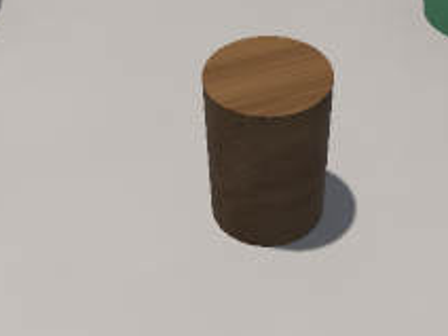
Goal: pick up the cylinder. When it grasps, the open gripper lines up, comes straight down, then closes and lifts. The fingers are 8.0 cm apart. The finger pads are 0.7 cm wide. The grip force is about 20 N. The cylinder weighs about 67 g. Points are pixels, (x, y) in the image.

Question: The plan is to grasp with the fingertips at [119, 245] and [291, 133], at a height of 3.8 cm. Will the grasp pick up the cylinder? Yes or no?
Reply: No
